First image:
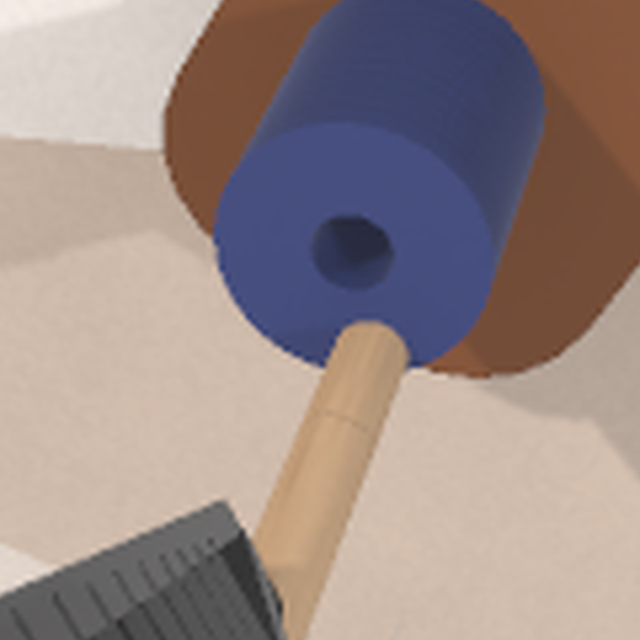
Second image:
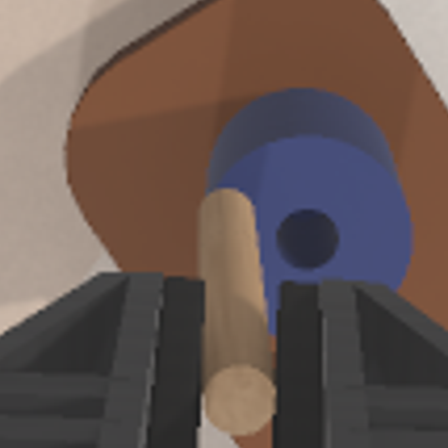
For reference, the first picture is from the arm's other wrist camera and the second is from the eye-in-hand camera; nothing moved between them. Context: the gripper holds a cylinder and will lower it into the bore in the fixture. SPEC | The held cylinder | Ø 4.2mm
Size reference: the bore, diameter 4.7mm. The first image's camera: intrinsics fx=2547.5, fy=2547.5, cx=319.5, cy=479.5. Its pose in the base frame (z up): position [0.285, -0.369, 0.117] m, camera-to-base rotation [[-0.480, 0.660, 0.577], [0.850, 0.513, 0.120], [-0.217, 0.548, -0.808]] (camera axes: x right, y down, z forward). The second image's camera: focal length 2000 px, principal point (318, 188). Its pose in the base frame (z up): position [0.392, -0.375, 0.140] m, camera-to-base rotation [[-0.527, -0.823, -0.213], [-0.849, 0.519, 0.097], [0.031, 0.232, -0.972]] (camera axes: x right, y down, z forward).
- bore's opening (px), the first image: (352, 253)
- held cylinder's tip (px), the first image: (371, 354)
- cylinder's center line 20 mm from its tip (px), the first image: (296, 541)
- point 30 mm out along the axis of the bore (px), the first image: (217, 563)
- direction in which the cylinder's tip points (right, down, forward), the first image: [0.20, -0.51, 0.84]
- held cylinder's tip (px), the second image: (226, 215)
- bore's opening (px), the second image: (307, 239)
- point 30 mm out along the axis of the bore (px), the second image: (319, 367)
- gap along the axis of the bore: 0 mm
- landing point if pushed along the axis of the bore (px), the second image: (226, 214)
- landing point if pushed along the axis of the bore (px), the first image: (372, 352)
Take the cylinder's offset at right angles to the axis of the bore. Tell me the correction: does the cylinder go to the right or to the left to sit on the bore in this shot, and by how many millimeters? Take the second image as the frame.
To the right, 6 millimeters
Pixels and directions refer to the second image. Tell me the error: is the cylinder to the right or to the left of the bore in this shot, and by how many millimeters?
To the left, 6 millimeters
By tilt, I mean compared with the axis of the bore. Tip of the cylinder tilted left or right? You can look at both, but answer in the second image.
Left
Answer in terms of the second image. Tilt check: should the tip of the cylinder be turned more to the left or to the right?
right
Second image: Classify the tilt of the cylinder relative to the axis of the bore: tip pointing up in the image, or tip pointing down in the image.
up
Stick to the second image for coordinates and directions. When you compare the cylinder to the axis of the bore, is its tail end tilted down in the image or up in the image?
down
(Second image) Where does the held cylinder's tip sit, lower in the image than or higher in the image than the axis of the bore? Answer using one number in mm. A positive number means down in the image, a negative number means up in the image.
-2
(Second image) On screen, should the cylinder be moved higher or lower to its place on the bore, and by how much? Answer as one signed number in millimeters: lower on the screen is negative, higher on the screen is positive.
-2 mm
